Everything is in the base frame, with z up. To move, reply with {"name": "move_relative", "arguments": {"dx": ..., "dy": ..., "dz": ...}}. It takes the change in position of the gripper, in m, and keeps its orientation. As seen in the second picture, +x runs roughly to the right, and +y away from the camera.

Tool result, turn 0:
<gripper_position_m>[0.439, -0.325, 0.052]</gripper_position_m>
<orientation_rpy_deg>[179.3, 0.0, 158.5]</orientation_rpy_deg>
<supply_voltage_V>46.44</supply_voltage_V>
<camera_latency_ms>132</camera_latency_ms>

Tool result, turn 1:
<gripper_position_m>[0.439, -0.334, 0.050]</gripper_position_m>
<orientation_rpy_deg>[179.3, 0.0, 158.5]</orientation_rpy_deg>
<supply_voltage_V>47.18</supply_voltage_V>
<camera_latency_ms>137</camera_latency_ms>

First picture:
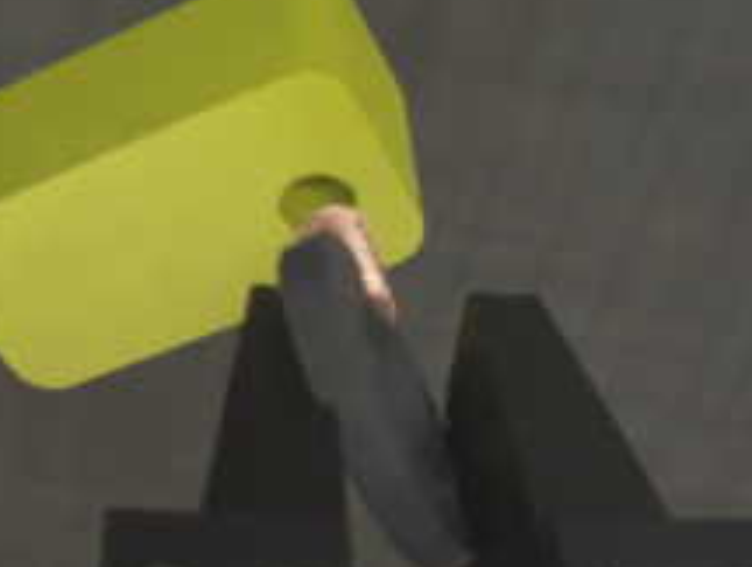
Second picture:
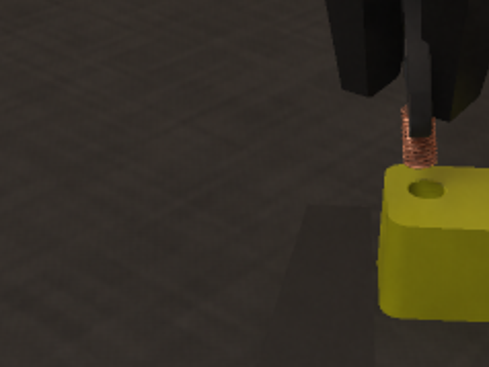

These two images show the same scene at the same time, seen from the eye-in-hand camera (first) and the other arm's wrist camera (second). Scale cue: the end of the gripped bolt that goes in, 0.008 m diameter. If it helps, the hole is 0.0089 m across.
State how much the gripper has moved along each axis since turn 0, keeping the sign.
[0.000, -0.009, -0.002]
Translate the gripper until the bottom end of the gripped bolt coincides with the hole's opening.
{"name": "move_relative", "arguments": {"dx": 0.002, "dy": 0.003, "dz": -0.008}}
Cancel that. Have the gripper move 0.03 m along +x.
{"name": "move_relative", "arguments": {"dx": 0.030, "dy": 0.000, "dz": 0.000}}
